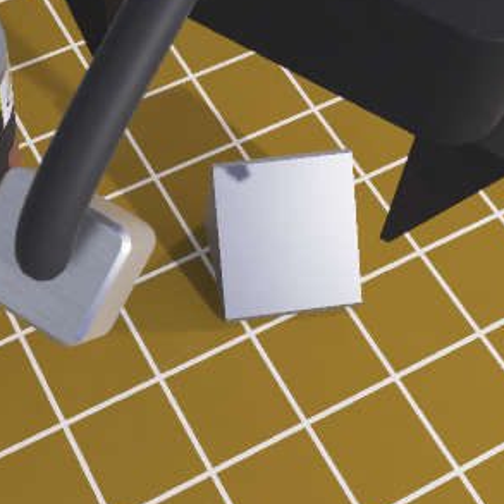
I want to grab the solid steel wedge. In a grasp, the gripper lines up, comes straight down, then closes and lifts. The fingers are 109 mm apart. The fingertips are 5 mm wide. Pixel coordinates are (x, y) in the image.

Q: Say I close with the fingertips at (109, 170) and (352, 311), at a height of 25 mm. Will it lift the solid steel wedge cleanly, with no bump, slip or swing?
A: No
